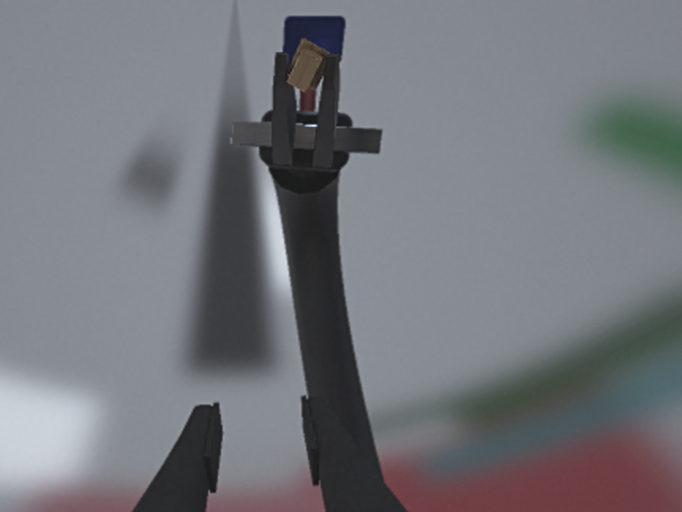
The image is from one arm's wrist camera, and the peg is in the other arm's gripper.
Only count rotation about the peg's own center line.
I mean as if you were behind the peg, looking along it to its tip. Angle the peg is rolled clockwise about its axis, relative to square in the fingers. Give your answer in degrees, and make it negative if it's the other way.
-24
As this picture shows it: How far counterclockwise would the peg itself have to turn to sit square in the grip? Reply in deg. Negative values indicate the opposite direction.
24
